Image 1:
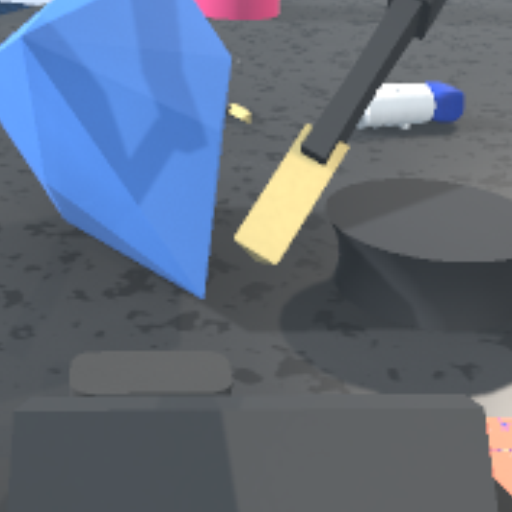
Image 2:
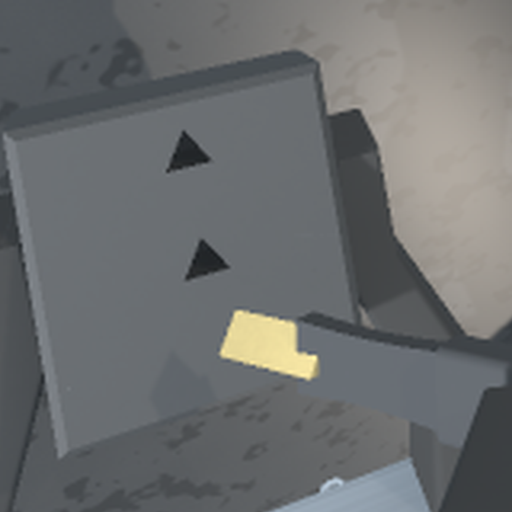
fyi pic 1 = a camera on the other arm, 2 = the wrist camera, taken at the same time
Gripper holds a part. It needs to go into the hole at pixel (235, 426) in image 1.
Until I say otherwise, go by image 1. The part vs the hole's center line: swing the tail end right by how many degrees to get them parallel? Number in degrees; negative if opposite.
-33.9
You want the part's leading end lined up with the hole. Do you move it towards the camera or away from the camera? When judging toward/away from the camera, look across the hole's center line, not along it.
away
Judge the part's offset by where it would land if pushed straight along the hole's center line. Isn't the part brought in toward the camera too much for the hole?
Yes
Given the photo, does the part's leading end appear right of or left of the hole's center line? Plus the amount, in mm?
right, 2.5 mm
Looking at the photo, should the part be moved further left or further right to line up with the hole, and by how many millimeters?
Further left, 2.5 mm
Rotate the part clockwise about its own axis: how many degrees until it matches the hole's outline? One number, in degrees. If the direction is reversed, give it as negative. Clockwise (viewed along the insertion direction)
-7.5
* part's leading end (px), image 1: (255, 255)
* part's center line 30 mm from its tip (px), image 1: (407, 12)
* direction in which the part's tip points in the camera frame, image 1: [-0.55, 0.77, -0.32]
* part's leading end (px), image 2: (236, 335)
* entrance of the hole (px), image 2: (187, 154)
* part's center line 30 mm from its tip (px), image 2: (453, 388)
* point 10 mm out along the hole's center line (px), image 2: (194, 170)
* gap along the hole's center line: 13.8 mm
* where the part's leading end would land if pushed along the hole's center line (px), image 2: (222, 296)
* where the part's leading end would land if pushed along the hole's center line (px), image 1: (261, 410)
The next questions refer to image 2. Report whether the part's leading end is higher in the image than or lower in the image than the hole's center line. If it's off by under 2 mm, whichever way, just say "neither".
lower
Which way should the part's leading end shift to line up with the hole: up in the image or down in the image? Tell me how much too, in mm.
up, 17.3 mm
